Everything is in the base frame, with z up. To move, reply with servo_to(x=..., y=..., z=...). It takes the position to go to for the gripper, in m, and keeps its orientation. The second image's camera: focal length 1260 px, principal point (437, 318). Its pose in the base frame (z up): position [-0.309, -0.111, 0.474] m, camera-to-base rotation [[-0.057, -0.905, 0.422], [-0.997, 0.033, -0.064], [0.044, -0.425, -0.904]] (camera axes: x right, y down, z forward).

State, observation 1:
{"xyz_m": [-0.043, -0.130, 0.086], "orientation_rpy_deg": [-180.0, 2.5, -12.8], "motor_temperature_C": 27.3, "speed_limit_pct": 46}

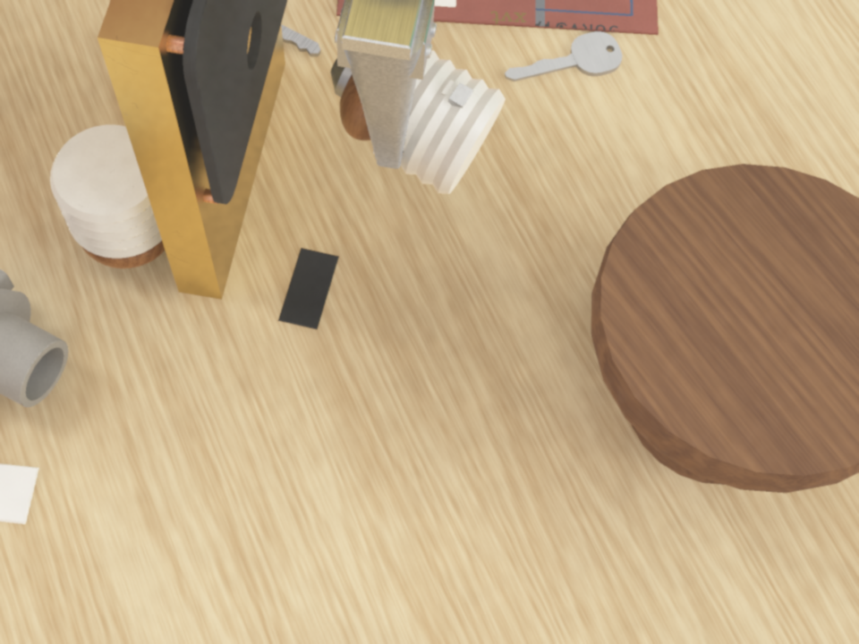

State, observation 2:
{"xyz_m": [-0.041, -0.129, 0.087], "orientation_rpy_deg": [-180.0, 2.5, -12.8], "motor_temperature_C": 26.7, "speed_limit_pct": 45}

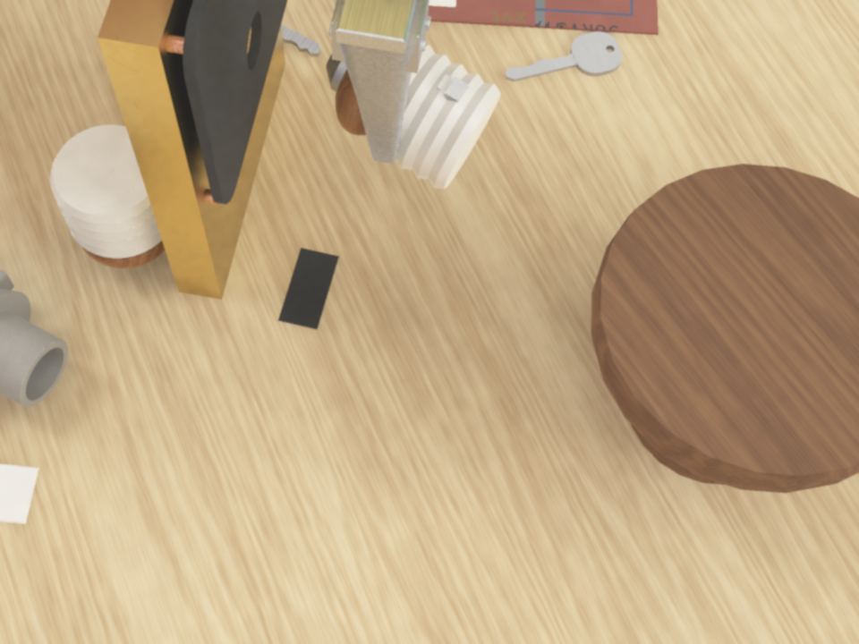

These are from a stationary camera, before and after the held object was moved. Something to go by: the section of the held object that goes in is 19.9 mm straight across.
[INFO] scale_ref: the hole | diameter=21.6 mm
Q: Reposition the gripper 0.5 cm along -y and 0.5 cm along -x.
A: servo_to(x=-0.046, y=-0.134, z=0.087)
